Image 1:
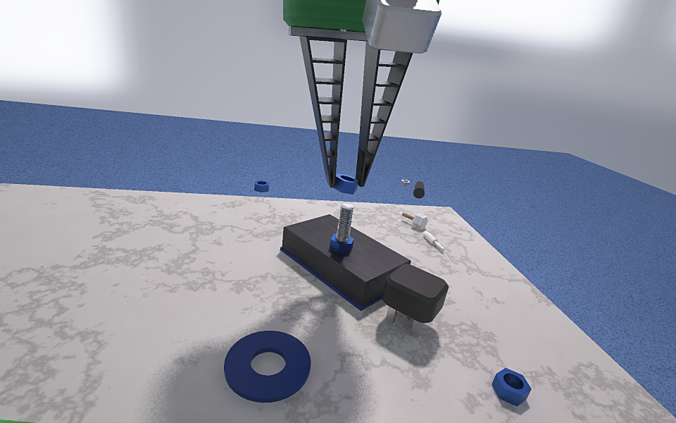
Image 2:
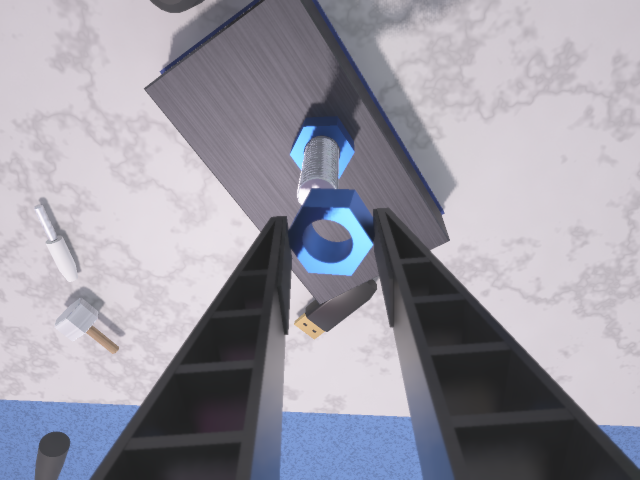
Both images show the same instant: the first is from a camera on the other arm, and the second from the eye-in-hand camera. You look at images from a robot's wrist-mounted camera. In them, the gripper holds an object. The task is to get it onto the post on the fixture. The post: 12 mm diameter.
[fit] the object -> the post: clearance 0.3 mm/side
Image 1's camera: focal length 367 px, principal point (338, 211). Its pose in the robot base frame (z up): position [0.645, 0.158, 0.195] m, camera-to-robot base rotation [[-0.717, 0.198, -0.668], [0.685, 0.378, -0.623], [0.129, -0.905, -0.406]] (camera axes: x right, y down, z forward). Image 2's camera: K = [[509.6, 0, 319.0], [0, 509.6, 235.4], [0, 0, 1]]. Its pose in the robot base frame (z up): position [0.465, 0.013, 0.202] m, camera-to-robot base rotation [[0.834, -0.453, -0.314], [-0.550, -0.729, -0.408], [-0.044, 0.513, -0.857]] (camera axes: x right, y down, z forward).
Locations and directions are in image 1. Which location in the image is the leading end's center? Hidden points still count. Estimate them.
(344, 189)
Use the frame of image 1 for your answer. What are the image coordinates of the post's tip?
(347, 206)
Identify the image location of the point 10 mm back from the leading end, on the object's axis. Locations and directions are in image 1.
(347, 178)
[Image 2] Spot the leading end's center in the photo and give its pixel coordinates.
(334, 221)
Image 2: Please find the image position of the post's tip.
(317, 195)
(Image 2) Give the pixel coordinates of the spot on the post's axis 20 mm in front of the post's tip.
(313, 231)
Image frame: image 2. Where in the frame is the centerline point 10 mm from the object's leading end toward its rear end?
(327, 241)
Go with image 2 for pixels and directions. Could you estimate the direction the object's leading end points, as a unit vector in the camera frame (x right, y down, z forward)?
[0.20, -0.52, 0.83]
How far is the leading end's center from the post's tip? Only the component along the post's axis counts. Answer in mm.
15.4 mm
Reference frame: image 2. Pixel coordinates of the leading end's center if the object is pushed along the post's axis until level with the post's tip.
(335, 195)
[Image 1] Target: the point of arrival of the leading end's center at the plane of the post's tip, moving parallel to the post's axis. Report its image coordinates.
(341, 205)
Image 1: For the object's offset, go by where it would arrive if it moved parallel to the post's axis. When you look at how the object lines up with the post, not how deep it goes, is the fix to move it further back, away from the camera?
Yes
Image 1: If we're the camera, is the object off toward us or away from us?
toward us
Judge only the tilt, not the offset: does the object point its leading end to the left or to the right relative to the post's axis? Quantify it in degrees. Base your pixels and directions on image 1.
Left, 8°
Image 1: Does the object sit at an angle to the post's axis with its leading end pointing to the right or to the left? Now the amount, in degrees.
Left, 8°
